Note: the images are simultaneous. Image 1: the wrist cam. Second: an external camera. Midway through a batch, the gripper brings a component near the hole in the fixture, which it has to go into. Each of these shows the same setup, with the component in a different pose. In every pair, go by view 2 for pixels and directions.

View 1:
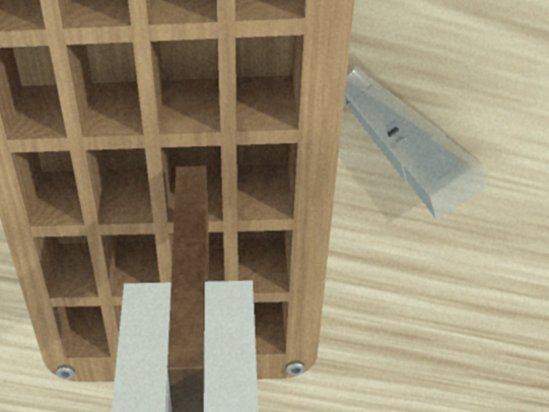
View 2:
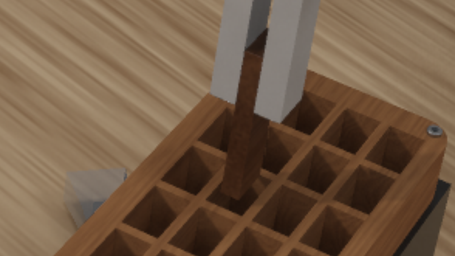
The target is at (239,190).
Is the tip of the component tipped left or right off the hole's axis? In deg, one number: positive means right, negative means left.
0
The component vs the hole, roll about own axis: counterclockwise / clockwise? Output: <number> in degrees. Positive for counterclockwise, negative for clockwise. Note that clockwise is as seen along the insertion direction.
0
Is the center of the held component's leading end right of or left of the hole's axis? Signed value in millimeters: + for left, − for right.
0
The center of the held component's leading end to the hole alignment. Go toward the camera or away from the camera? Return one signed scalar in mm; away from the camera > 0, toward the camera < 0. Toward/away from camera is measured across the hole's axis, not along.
0
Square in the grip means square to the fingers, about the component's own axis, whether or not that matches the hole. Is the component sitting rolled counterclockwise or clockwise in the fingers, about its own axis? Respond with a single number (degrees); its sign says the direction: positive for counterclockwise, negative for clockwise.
0
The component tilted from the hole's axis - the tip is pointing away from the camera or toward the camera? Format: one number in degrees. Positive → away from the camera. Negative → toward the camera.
0
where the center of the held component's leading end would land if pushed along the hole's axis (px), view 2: (239,190)

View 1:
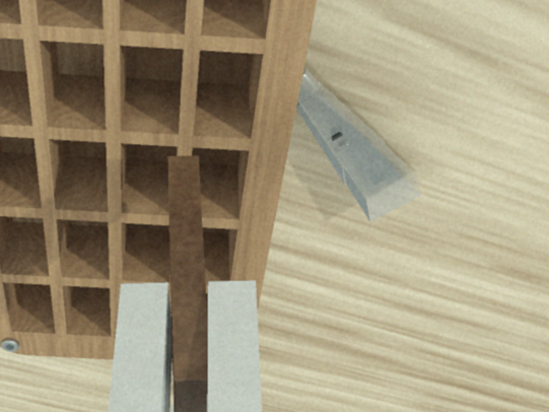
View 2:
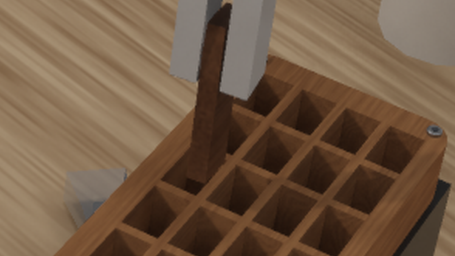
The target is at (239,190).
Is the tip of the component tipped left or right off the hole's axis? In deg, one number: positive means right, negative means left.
2
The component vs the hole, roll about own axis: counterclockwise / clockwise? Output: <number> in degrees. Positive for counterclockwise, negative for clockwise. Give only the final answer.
3
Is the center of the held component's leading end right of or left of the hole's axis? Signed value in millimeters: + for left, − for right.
11
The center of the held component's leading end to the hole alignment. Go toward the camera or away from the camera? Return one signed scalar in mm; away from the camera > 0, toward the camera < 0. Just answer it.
7
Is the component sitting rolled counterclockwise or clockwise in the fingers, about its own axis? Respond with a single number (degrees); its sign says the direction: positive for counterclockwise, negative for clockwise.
-4
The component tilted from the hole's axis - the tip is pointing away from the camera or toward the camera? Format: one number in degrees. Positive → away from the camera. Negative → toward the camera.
-5
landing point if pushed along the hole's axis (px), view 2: (201,198)

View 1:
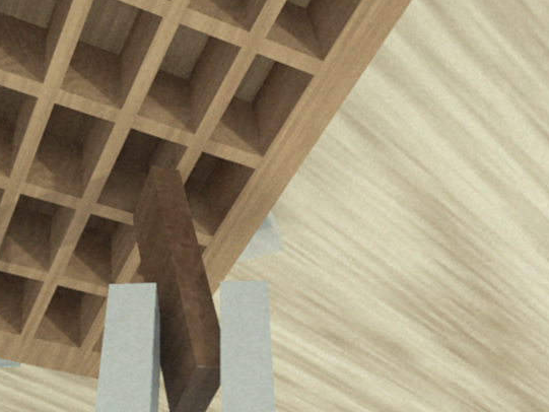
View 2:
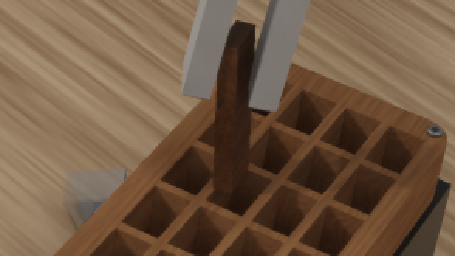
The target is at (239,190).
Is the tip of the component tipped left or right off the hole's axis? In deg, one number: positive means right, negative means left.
6
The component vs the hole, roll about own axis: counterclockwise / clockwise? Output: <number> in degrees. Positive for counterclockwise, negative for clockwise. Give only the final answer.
6
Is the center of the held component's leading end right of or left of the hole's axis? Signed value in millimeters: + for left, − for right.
3
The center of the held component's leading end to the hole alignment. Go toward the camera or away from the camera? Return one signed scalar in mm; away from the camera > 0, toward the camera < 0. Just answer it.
-4
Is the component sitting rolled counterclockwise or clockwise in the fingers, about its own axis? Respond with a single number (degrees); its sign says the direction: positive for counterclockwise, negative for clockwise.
-22
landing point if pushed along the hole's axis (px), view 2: (230,179)

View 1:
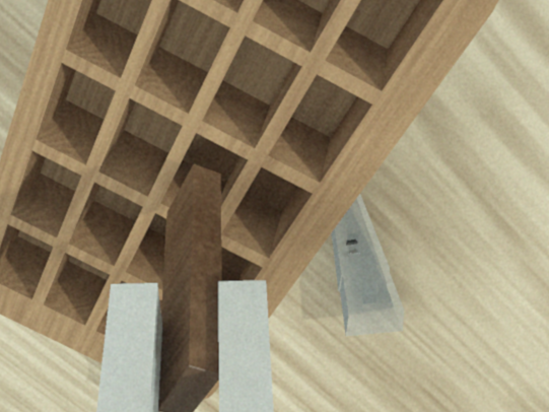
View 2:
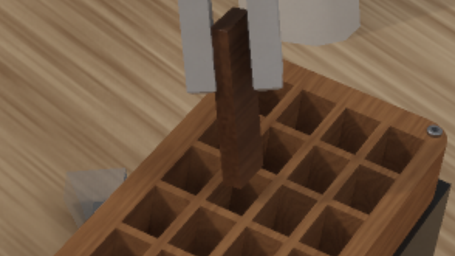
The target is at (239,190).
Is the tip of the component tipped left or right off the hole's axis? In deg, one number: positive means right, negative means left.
13
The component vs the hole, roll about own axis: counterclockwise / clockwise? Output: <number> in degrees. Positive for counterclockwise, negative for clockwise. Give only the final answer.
-1
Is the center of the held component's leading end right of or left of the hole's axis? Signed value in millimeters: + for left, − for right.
-1
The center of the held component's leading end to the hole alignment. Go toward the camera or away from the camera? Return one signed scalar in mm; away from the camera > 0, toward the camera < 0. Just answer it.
2
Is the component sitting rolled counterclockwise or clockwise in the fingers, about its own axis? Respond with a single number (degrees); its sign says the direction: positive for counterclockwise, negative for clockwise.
-27
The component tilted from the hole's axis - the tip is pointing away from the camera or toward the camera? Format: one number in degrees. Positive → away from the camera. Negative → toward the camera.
-6
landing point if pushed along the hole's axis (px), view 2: (240,194)
